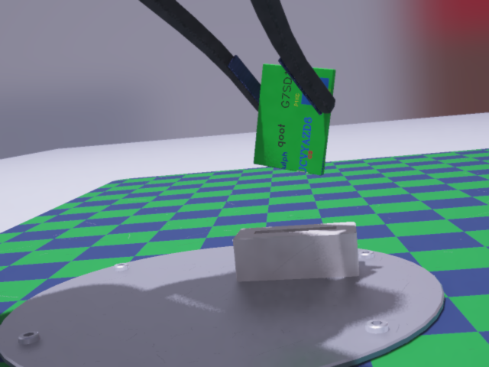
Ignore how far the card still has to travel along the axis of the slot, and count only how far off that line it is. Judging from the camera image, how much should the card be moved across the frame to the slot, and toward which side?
0.9 mm toward the right

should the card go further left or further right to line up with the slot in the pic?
further right

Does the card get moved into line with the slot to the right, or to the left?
right

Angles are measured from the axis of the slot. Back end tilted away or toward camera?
toward

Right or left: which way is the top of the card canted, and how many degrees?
Right, 11 degrees

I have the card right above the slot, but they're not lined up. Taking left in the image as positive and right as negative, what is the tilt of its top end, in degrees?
-11°
